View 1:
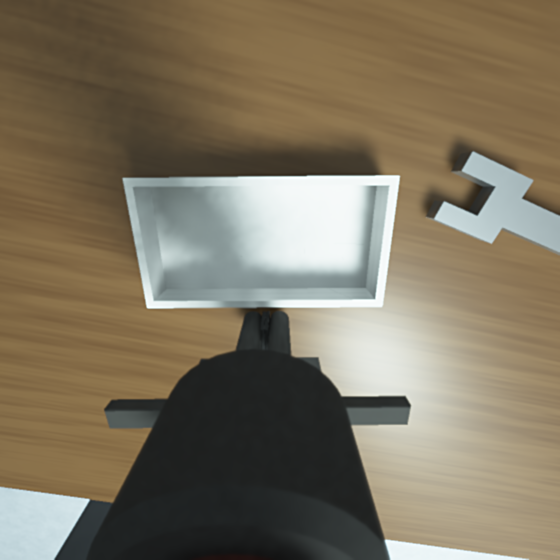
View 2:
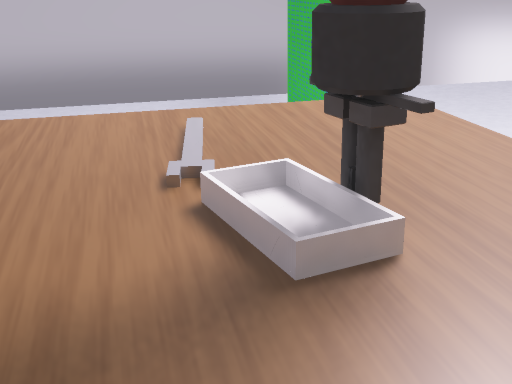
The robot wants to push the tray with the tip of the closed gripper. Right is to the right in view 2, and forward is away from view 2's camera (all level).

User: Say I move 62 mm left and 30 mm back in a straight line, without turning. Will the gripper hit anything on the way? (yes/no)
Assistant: yes
